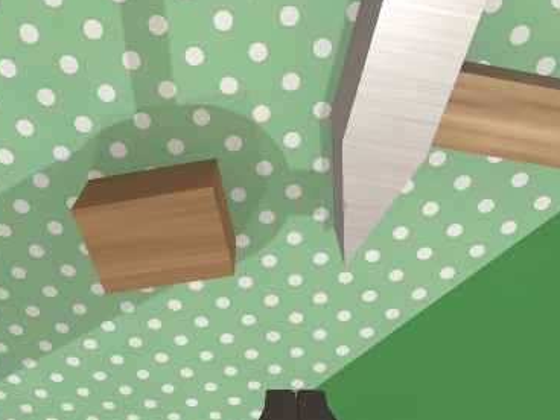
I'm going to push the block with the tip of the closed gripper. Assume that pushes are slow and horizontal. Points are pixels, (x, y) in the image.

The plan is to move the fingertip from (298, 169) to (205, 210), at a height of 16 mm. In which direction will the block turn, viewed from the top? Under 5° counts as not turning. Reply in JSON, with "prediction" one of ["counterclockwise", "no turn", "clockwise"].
{"prediction": "no turn"}

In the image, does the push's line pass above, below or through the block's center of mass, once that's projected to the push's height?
Through it
